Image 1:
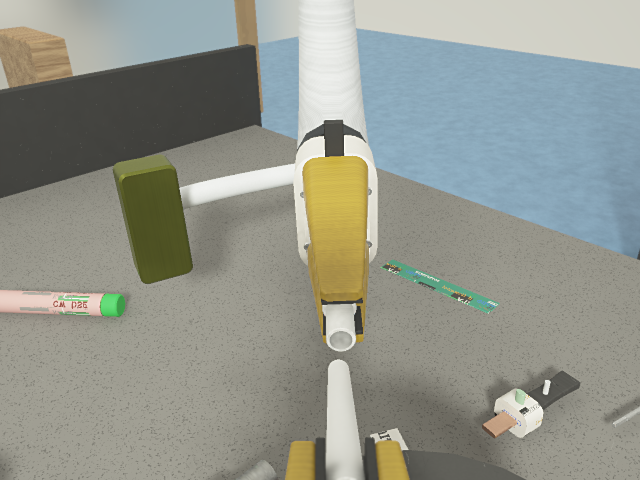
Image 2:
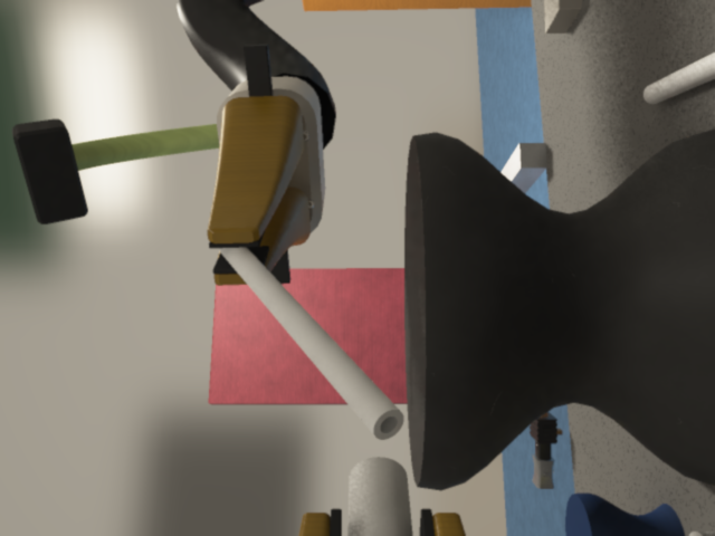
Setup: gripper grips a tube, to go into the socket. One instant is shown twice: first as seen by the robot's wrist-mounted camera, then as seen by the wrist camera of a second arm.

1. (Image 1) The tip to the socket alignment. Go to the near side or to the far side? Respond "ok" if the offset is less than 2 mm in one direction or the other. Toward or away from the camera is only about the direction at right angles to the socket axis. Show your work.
Image 1: tip at (338, 370), socket at (341, 340)
Image 2: tip at (388, 424), socket at (378, 477)
Let g be the gap along the axis, d the offset away from image 1's camera, and s the offset to the right in image 1
s ≈ -1.5 mm
In image 1 it looks 11.3 mm out along the axis: 0.62 g + 0.79 d = 11.3
In image 2 it looks 2.9 mm across the axis (right is positive): 1.0 d - 0.05 s = 2.9
Solving: g = 14.6 mm, d = 2.8 mm
So: Near side

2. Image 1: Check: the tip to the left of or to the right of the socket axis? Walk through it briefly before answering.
Tip at (338, 370), socket at (341, 340)
Gap along the axis ≈ 14.8 mm
Pushed straight in, it lands at (337, 346)
Its miss has a component of 3.7 px left
Scale that way ≈ 2.44 px/mm
Offset = 3.7 / 2.44 = 1.5 mm
So: Left

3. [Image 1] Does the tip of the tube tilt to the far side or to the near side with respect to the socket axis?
Far side
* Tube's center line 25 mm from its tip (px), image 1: (339, 385)
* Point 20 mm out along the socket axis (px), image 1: (342, 373)
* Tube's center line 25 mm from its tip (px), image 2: (338, 368)
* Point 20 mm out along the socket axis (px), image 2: (375, 415)
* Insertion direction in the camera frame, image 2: [0.00, 0.45, -0.89]
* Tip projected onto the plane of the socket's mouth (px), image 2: (392, 472)

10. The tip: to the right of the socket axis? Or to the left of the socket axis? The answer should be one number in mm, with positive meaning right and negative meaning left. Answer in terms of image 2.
2.9

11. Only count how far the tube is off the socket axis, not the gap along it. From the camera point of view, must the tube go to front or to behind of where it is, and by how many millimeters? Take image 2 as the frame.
To behind, 1.3 mm

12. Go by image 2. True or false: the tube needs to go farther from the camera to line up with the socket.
True
